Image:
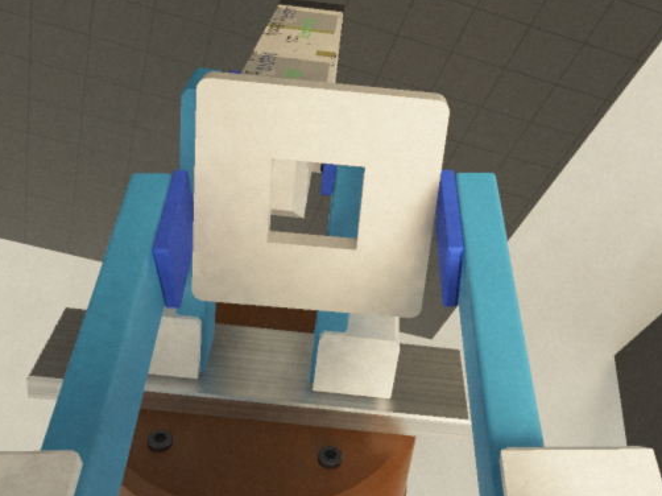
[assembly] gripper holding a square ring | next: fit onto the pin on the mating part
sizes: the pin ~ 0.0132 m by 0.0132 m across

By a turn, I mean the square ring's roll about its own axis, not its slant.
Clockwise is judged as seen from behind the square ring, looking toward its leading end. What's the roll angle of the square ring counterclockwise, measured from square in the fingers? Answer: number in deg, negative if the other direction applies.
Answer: -6
